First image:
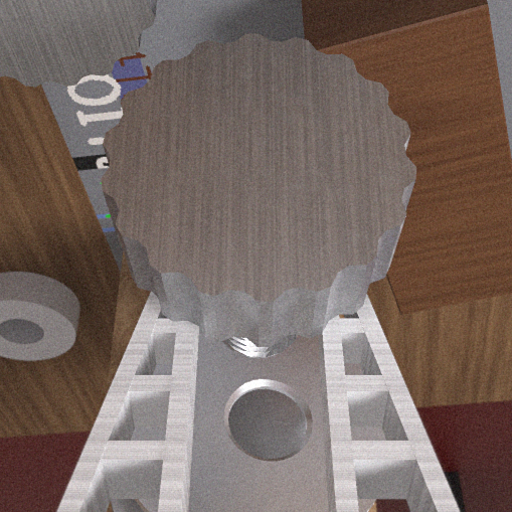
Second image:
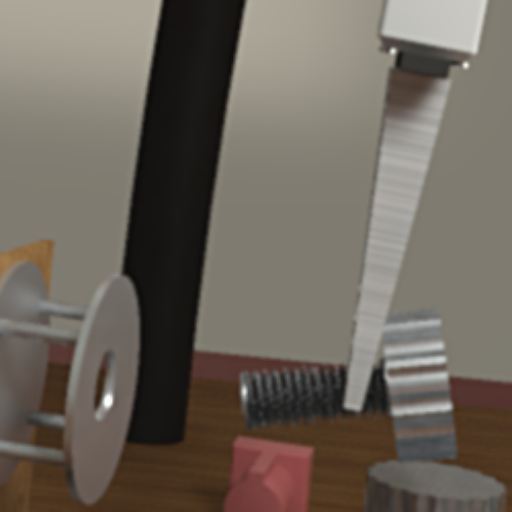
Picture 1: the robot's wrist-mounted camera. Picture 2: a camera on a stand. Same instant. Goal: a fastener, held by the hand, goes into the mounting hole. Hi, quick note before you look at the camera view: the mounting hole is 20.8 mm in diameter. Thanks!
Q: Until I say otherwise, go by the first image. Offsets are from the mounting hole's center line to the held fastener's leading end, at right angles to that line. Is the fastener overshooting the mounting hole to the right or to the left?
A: left

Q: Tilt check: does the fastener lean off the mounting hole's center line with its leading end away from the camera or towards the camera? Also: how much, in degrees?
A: 14° away

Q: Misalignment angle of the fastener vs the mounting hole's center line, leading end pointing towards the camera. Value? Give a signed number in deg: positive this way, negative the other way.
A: -14
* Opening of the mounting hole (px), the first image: (268, 418)
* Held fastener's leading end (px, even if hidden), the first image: (258, 317)
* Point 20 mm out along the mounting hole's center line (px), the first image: (280, 379)
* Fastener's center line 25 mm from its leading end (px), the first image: (258, 269)
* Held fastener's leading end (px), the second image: (244, 401)
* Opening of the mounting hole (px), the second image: (105, 384)
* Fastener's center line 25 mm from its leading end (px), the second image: (320, 394)
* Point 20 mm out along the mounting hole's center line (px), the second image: (163, 394)
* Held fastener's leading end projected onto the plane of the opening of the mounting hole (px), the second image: (112, 380)
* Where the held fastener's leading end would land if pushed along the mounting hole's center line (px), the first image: (234, 416)

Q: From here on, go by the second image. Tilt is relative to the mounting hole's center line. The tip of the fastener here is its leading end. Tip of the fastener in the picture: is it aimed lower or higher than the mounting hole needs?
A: lower

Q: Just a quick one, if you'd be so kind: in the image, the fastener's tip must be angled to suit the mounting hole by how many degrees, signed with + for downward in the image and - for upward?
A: -14°
